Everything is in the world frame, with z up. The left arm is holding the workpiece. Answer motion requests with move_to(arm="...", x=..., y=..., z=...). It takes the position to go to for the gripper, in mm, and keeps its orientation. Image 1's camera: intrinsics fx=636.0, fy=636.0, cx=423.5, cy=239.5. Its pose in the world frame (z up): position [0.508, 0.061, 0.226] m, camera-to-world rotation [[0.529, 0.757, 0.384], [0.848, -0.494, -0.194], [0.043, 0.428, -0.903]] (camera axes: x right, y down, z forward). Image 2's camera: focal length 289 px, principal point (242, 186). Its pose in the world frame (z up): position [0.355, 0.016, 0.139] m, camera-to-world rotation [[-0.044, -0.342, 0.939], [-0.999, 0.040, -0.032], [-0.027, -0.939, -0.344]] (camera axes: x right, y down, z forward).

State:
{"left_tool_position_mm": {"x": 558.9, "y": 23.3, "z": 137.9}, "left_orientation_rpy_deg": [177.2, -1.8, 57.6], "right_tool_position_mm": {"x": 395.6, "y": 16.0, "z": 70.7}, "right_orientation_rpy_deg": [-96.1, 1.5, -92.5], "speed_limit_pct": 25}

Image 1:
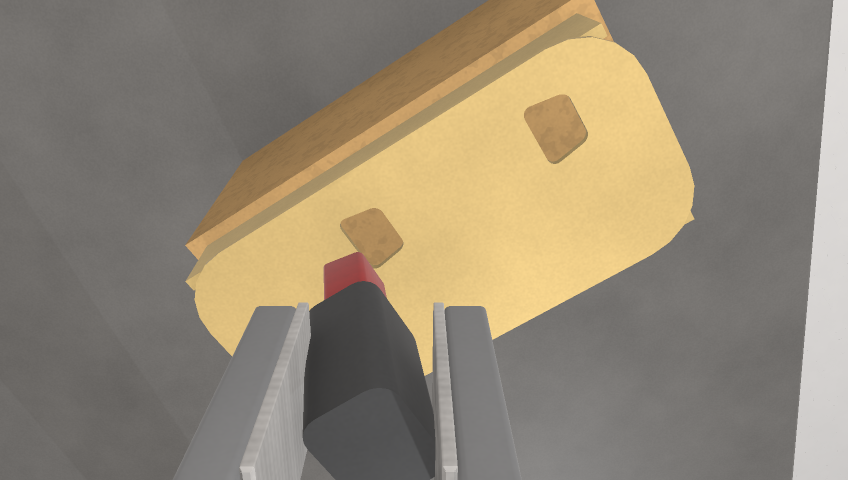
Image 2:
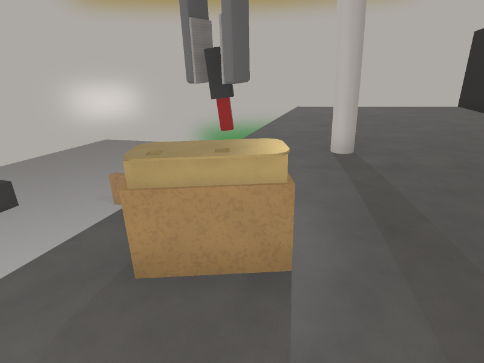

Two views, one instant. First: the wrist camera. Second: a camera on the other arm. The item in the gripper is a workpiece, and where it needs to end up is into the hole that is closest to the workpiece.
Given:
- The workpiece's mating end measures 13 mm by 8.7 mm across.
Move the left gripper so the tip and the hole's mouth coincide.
move_to(arm="left", x=558.4, y=27.7, z=123.5)
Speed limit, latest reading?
25%
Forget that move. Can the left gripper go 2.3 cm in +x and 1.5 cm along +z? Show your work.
Now at {"x": 558.9, "y": 23.3, "z": 137.9}
Move by {"x": 23.0, "y": 0.0, "z": 15.0}
x: 558.9 + 23.0 = 581.9
y: 23.3 + 0.0 = 23.3
z: 137.9 + 15.0 = 152.9
Final answer: move_to(arm="left", x=581.9, y=23.3, z=152.9)
